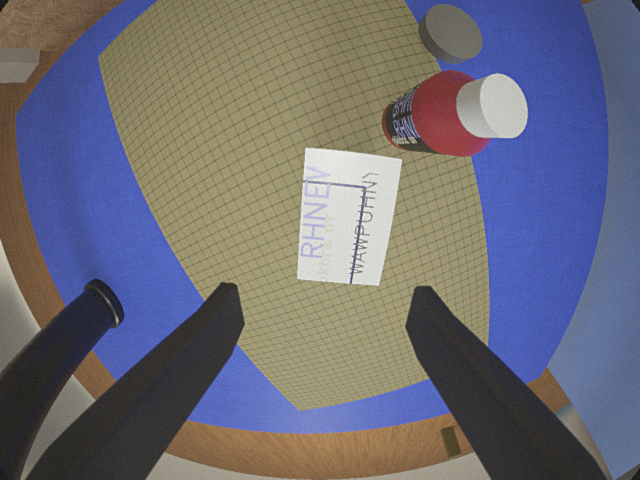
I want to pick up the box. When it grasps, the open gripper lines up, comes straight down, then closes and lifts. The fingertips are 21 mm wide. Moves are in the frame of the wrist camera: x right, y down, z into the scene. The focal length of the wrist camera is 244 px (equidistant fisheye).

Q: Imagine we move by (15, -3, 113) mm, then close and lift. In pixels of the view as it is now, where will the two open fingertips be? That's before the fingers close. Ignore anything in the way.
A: (301, 267) and (378, 268)

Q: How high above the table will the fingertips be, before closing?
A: 45 mm

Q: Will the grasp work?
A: No

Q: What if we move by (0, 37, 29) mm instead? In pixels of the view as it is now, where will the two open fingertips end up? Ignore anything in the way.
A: (262, 357) and (384, 359)

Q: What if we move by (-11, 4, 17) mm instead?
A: (231, 304) and (372, 308)
